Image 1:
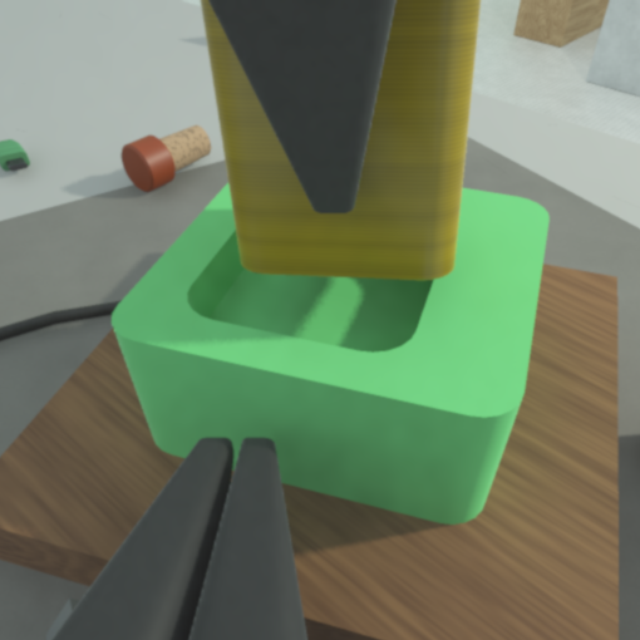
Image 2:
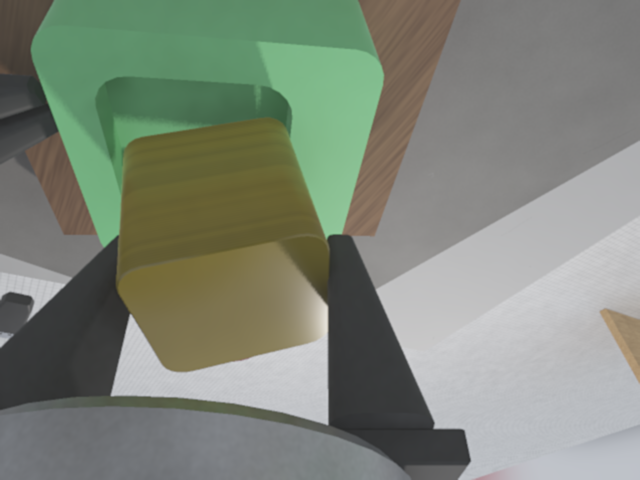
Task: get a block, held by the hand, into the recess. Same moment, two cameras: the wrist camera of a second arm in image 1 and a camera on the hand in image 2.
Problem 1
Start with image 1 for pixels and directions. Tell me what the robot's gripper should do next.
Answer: Tilt the block's rear end 3 degrees right and 9 degrees closer to the camera, pivoting on its leading end. Twist it 9 degrees clockwise, as seen from its rear end. Move the block 7.5 mm left and 3.1 mm closer to the camera. Then guide it straight in.
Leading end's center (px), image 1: x=355, y=234
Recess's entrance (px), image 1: x=322, y=267
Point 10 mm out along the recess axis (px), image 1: x=322, y=227
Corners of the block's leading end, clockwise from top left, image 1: x=281, y=198, x=454, y=202, x=454, y=282, x=233, y=273
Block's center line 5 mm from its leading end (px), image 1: x=355, y=212
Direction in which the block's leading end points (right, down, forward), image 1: [0.02, 0.74, 0.67]
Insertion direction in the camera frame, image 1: [-0.03, 0.64, 0.77]
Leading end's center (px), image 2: x=219, y=189
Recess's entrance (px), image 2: x=201, y=158
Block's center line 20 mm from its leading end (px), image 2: x=226, y=236
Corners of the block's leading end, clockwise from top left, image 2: x=116, y=139, x=286, y=113, x=295, y=227, x=164, y=253
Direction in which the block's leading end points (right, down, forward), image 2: [-0.25, -0.72, 0.65]
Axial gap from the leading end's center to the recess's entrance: 6.7 mm
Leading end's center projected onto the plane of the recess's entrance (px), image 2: x=219, y=174
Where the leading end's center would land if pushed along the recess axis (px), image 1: x=354, y=260
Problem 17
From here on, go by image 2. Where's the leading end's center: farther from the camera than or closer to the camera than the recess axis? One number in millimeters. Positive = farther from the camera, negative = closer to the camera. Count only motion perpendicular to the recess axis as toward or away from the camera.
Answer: 5.8
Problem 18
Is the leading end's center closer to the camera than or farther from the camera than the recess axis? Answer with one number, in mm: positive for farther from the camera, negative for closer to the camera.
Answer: 5.8
